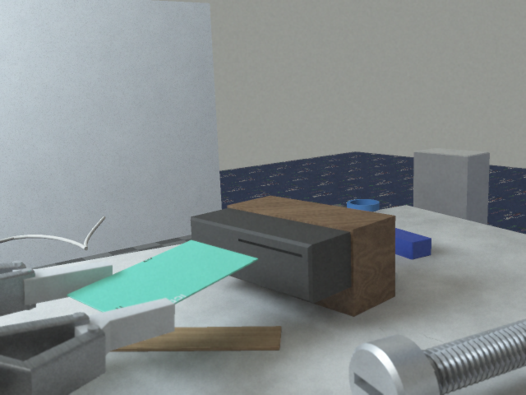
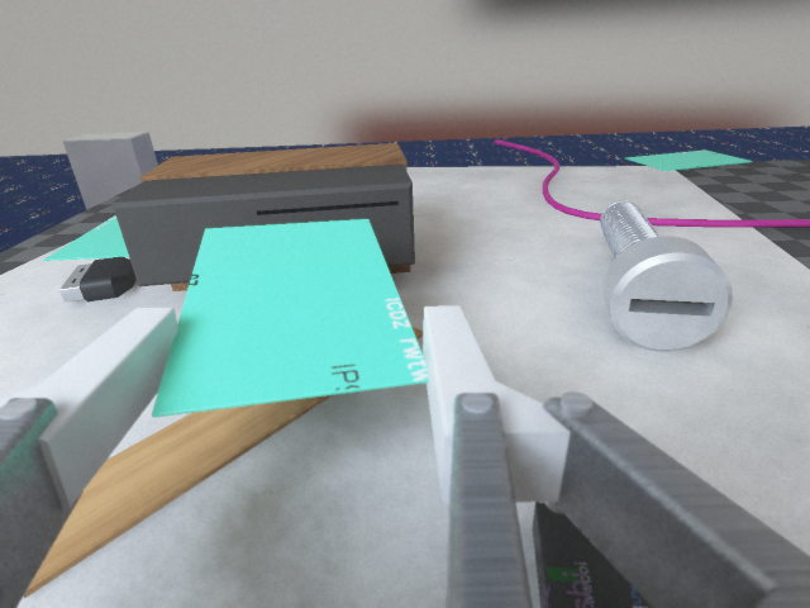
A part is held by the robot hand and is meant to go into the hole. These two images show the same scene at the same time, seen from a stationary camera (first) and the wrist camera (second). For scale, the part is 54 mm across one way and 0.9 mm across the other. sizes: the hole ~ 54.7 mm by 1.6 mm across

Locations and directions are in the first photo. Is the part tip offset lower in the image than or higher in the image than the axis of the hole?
higher

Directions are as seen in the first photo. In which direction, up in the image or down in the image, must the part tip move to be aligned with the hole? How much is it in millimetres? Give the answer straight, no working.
down, 6.7 mm

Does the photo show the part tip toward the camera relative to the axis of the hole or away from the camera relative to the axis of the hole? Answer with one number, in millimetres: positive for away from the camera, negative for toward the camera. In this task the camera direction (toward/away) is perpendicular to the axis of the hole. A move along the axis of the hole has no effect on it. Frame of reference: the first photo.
10.5

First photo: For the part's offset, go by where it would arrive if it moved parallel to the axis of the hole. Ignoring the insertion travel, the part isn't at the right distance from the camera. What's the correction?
Bring it closer to the camera.

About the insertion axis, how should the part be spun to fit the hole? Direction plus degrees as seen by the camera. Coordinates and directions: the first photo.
CCW 3.1°

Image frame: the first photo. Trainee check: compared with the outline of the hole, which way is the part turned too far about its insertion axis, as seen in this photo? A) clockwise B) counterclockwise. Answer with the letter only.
A

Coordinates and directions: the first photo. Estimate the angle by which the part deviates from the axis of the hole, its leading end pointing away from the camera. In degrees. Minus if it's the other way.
3.6

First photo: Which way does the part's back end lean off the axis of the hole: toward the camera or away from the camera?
toward
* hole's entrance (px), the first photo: (268, 247)
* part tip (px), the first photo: (223, 249)
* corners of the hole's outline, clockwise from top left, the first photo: (239, 238), (301, 254), (301, 257), (239, 241)
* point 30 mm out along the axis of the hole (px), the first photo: (230, 259)
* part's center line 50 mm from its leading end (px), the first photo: (156, 281)
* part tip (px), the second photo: (289, 224)
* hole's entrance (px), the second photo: (328, 208)
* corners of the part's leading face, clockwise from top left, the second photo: (209, 228), (364, 219), (364, 221), (210, 230)
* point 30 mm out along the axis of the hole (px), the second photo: (326, 233)
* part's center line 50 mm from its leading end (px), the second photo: (294, 301)
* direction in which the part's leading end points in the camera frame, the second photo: [-0.21, -0.53, 0.82]
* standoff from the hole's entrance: 24.9 mm
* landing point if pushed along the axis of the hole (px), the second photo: (295, 204)
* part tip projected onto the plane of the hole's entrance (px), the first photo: (254, 240)
